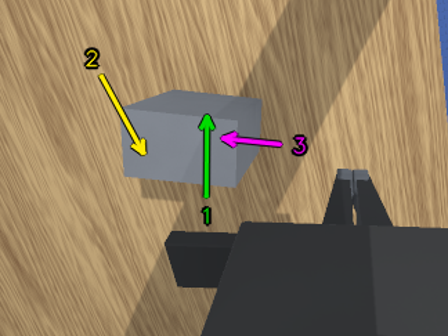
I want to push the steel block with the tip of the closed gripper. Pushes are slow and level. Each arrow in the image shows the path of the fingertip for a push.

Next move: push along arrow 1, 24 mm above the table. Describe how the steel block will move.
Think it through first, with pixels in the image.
The push goes from [206, 196] to [207, 116].
In the image, it goes mostly up.
The center of mass is at [201, 133]. Projected to the push's height, it's at [206, 128].
The push's line passes through the center of mass.
Pushing up, through the center of mass, slides it with almost no turn.
Answer: It slides along with almost no turn.
